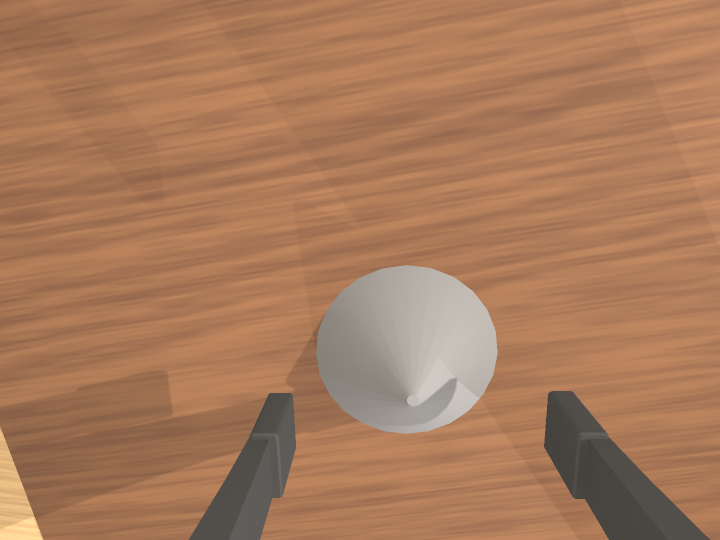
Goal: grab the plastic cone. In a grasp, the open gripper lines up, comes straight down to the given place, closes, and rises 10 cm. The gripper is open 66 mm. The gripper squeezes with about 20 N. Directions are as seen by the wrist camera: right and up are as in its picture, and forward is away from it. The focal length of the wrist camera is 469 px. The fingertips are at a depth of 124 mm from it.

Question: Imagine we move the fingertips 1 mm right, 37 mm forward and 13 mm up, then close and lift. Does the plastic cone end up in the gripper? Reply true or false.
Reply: false
